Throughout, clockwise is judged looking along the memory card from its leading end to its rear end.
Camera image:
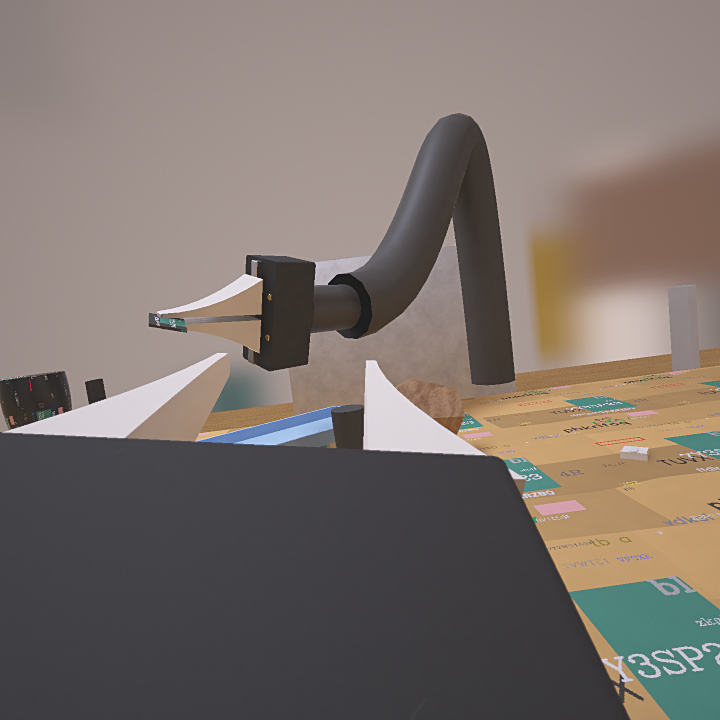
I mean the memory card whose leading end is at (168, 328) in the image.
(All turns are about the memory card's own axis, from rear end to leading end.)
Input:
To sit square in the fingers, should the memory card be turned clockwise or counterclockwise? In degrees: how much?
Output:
Counterclockwise, 10.5°

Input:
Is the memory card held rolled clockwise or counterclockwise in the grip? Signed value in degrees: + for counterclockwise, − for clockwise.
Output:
-10.5
